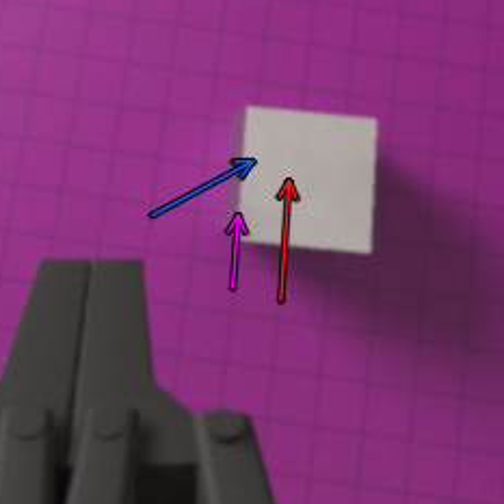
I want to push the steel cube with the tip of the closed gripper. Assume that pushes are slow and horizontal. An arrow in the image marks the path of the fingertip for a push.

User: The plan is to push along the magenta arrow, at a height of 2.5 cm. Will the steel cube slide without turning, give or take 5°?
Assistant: No.
